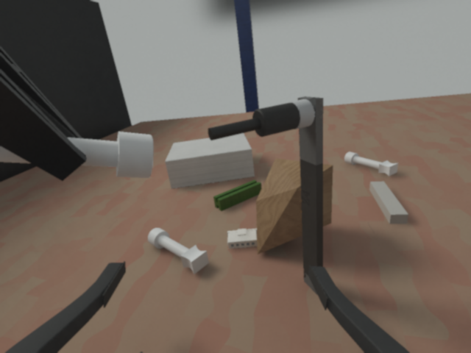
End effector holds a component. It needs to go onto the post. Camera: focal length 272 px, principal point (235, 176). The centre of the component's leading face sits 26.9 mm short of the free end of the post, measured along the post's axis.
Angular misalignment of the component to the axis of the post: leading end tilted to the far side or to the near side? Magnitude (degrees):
5° to the far side
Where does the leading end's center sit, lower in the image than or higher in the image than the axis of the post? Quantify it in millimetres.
3.1 mm lower
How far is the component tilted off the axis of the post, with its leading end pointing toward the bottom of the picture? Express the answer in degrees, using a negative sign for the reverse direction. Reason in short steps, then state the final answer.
Leading end at (150, 156)
20 mm back along its center line: (85, 152)
If it were straight, that would be at (88, 171)
The difference has a component of 19.1 px toward the top of the picture
At about 3.16 px/mm, that's 19.1 / 3.16 = 6.0 mm
Its tail end leans asin(6.0 / 20) = 17° that way, so its leading end points toward the bottom of the picture
Answer: 17
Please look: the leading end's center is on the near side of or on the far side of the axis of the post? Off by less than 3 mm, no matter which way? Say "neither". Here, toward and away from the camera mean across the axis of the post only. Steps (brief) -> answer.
Leading end at (150, 156), post at (210, 134)
Gap along the axis ≈ 26.9 mm
Pushed straight on, it lands at (220, 139)
Its miss has a component of 9.1 px to the near side
Scale that way ≈ 0.76 px/mm
Offset = 9.1 / 0.76 = 12.0 mm
Answer: near side
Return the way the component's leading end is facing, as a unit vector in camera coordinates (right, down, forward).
[0.89, 0.04, 0.45]
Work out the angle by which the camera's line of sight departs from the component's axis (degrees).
81
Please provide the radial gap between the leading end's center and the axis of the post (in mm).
12.3
